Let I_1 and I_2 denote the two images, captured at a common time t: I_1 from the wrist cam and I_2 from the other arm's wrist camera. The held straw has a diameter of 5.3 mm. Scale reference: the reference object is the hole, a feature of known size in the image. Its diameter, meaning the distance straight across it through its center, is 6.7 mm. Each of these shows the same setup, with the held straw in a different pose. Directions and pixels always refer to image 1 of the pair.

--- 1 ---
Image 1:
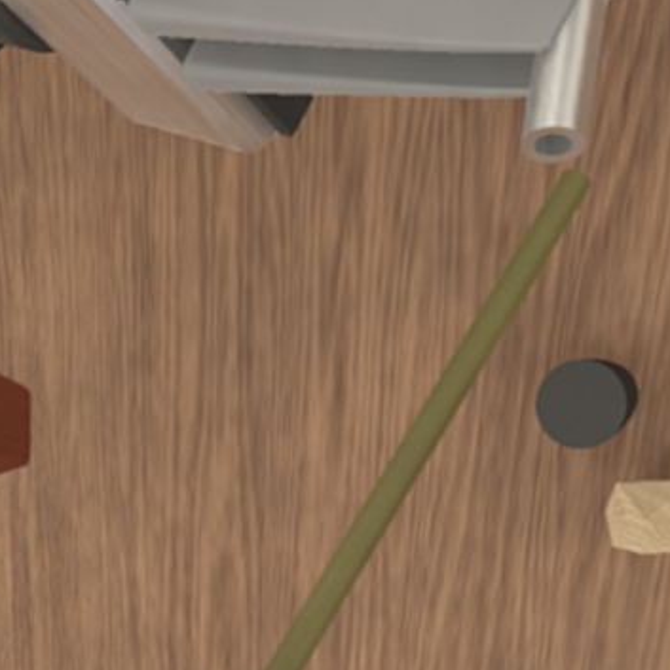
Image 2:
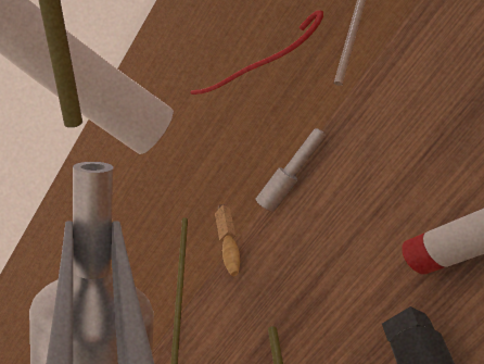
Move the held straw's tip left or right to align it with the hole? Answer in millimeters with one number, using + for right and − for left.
-4.6
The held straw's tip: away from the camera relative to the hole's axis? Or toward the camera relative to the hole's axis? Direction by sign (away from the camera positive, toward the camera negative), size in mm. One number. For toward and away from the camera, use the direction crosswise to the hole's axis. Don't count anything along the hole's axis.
-7.2
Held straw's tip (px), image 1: [575, 180]
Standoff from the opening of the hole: 11.0 mm

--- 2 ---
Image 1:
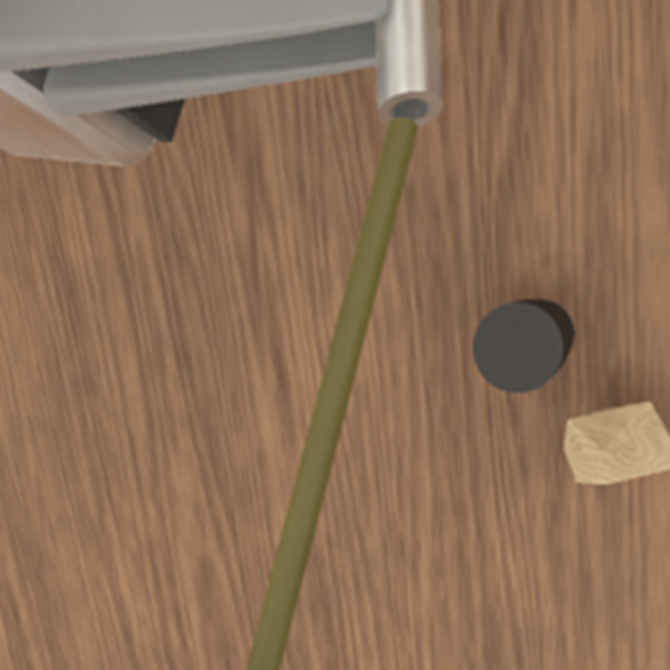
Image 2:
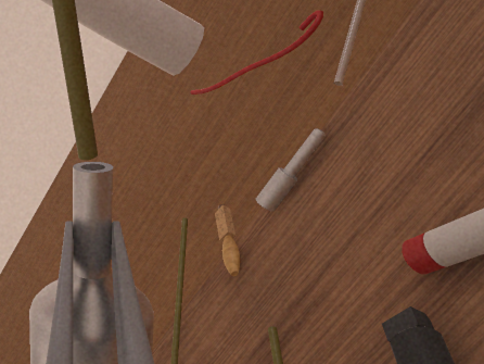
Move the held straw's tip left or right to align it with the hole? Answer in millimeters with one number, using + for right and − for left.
+1.2
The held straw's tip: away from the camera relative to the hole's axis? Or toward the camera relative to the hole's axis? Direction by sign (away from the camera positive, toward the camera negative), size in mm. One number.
-1.0
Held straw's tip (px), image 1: [403, 126]
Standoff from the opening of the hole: 3.5 mm

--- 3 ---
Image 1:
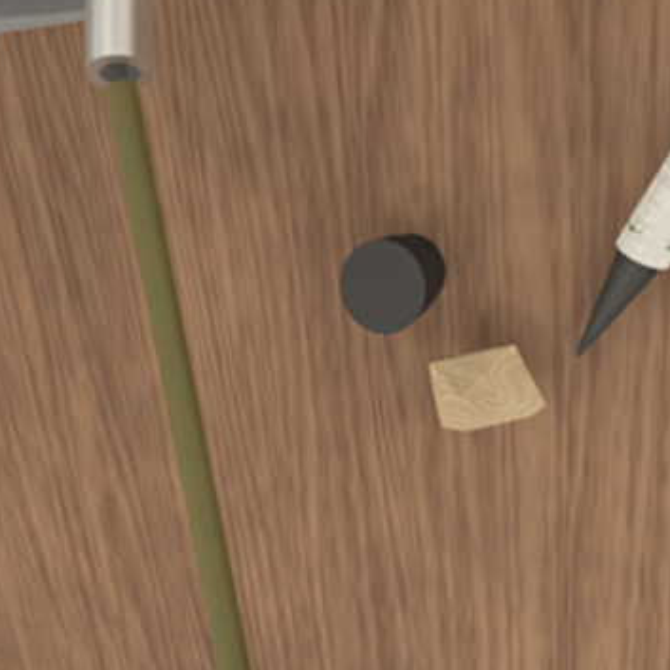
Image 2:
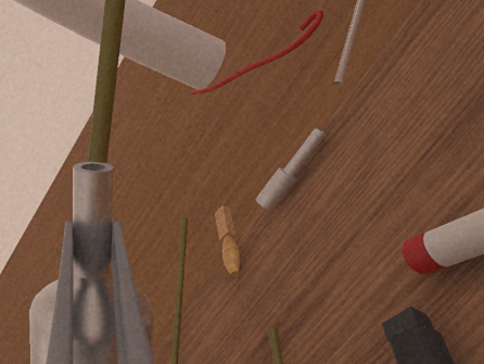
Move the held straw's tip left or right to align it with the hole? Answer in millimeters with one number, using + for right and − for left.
-0.2
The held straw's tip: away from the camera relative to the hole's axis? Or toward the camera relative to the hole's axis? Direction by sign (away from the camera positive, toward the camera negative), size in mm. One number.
+1.3
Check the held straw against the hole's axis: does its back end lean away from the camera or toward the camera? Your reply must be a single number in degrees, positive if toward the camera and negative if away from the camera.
+1.3
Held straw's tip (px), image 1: [120, 88]
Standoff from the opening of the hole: 1.8 mm

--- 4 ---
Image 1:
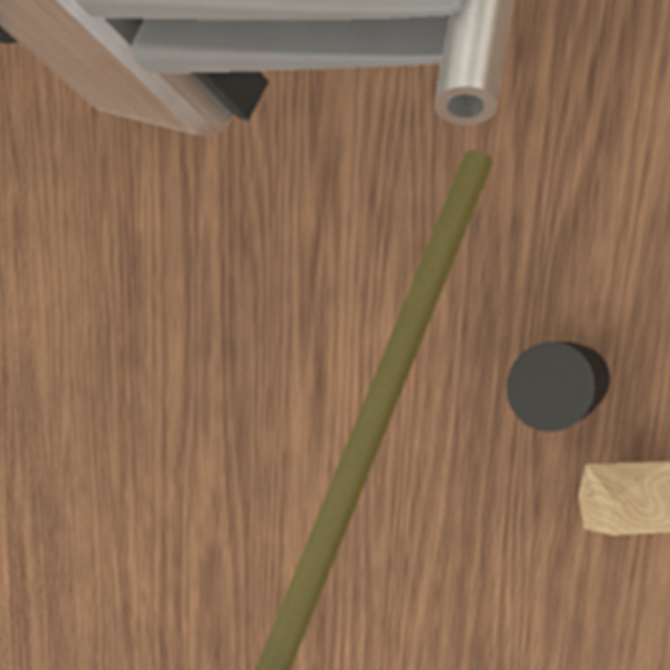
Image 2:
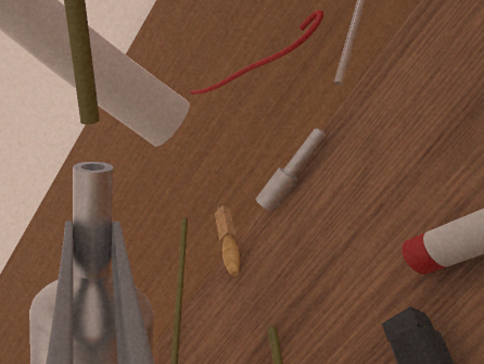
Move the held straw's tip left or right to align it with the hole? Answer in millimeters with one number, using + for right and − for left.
-3.6
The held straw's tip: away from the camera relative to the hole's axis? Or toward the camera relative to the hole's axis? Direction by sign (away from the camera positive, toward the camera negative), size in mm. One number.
-2.6
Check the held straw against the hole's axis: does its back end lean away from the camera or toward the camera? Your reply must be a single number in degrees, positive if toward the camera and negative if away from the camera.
+3.0
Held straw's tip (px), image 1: [477, 160]
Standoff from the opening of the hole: 11.9 mm

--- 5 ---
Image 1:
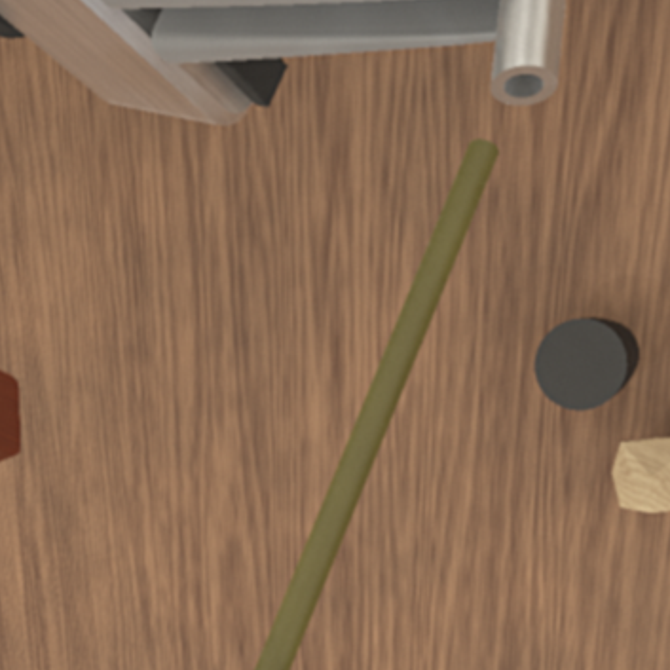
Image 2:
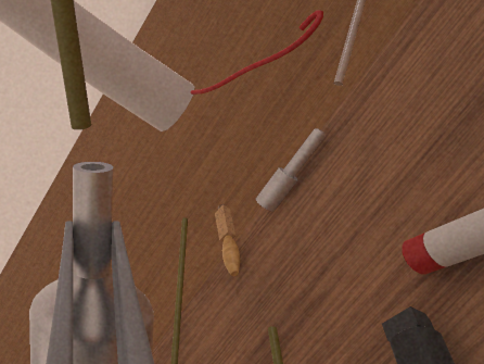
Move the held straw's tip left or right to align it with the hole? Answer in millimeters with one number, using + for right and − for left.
+5.5
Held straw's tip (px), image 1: [483, 149]
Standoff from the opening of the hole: 12.5 mm

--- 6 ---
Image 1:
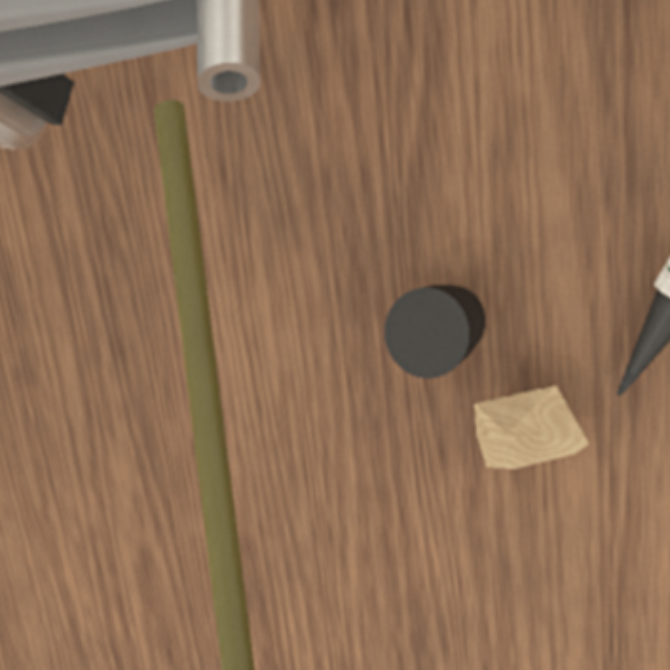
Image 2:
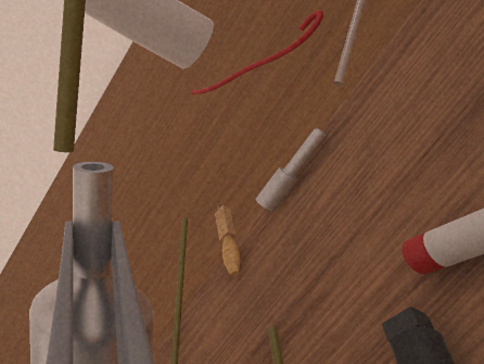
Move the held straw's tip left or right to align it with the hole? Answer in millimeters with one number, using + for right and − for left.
+10.3
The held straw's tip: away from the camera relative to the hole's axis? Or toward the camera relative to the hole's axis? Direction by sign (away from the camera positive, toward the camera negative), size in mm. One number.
-2.3
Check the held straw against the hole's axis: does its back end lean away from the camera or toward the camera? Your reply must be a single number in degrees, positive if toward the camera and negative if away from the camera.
-0.6
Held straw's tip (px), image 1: [169, 109]
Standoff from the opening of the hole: 6.4 mm
